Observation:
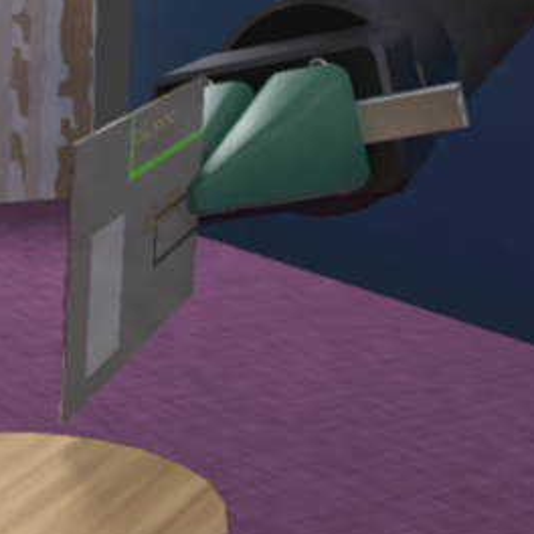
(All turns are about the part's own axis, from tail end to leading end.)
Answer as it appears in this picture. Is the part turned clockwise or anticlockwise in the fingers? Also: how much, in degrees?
Clockwise, 16 degrees
